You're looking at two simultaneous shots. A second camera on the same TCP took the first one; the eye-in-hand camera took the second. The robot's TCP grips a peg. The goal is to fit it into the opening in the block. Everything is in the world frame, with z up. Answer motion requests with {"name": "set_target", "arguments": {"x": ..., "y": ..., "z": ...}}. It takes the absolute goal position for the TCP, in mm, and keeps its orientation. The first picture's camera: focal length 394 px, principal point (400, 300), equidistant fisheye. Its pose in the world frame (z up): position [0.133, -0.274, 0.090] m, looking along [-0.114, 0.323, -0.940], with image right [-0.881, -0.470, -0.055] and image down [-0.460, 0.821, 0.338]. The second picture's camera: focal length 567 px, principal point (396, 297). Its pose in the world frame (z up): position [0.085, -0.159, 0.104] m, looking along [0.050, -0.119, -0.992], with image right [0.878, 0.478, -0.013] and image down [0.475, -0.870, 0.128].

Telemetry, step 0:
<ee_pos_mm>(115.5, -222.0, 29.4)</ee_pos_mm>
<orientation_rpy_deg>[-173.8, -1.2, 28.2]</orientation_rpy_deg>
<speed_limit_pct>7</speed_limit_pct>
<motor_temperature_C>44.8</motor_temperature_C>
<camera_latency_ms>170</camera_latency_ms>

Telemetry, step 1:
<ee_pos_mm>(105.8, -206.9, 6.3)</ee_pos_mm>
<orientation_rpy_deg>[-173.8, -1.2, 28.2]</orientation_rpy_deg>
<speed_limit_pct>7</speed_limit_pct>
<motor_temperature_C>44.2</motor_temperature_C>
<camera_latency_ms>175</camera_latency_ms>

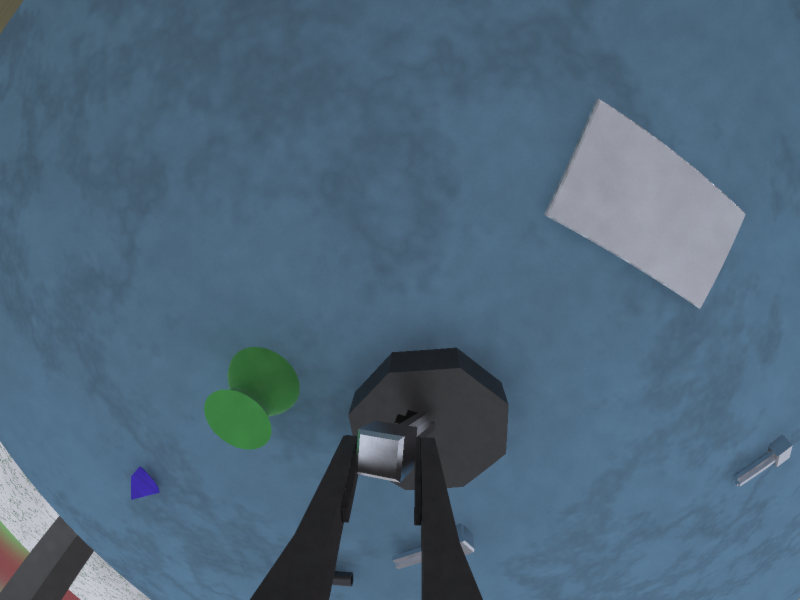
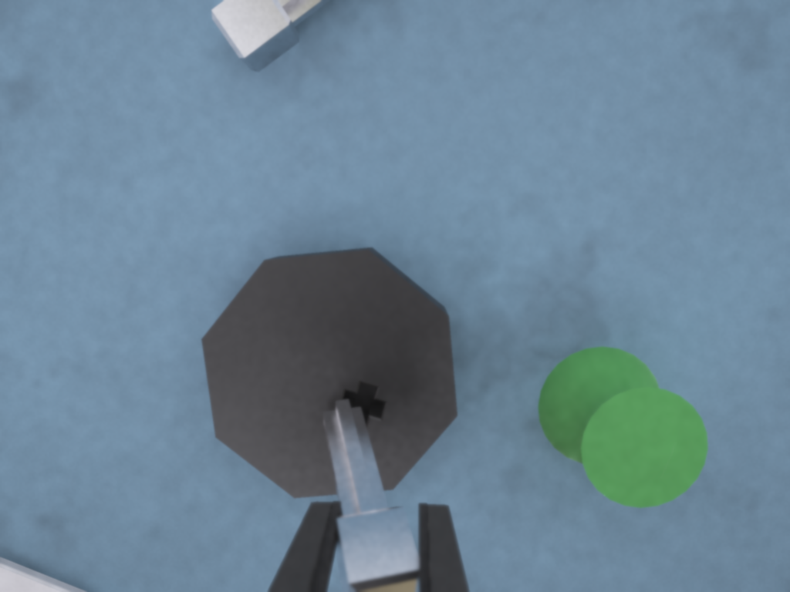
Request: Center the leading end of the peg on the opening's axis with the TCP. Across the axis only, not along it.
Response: {"name": "set_target", "arguments": {"x": 109.3, "y": -203.8, "z": 6.3}}
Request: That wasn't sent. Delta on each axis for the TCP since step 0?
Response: (-9.7, 15.1, -23.1)
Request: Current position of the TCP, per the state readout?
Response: (105.8, -206.9, 6.3)
